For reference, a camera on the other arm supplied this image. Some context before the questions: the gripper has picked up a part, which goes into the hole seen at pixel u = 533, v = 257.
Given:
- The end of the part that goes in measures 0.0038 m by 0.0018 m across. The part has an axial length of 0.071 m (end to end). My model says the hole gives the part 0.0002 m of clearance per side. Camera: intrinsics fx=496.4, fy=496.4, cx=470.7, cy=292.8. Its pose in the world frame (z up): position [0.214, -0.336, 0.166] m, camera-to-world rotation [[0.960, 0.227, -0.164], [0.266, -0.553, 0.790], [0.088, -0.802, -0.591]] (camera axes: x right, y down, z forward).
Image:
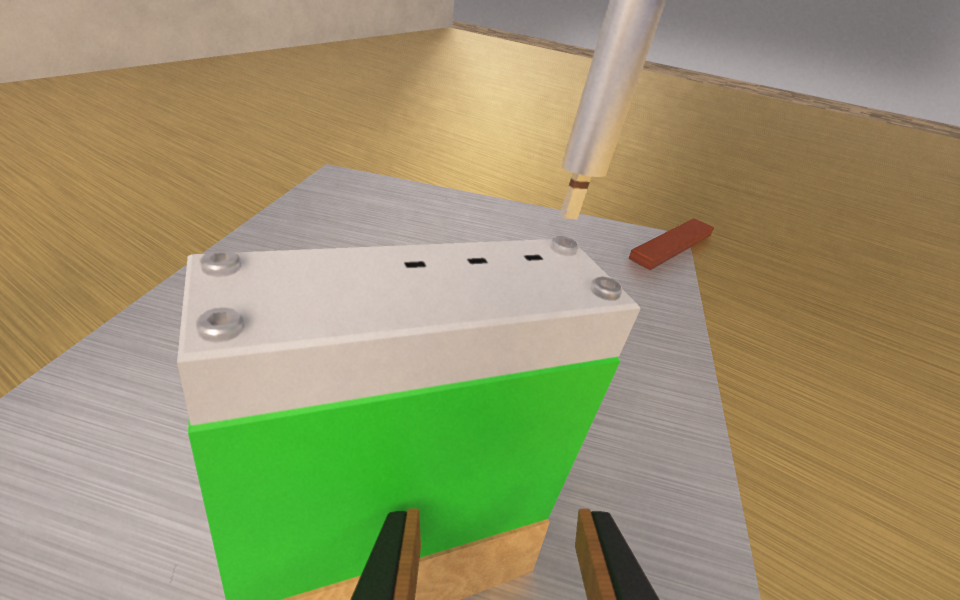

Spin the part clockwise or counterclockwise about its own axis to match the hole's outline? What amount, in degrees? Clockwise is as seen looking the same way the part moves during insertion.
clockwise, 2°

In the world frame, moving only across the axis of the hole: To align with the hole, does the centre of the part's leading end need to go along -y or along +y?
-y

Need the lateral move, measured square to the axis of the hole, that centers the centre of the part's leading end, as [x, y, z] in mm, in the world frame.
[-4.7, -1.2, 0.4]

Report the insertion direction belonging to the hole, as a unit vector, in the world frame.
[-0.07, -0.05, -1.00]

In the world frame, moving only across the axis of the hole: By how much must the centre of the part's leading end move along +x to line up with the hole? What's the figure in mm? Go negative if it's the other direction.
-4.7

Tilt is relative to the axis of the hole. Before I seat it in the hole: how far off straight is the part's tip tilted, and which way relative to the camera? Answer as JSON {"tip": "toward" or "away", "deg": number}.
{"tip": "toward", "deg": 4}

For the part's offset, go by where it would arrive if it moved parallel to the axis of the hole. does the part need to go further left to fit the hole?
yes

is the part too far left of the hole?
no

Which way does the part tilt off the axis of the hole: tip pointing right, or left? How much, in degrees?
left, 1°
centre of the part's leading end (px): (568, 217)
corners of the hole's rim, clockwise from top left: (523, 255), (539, 254), (543, 259), (527, 260)
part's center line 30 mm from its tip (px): (617, 62)
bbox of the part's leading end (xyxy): [558, 215, 578, 219]
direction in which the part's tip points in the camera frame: [-0.20, 0.84, 0.50]
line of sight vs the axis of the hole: 62°
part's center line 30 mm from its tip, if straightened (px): (616, 63)
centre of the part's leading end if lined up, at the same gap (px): (545, 213)
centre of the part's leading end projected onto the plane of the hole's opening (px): (554, 260)
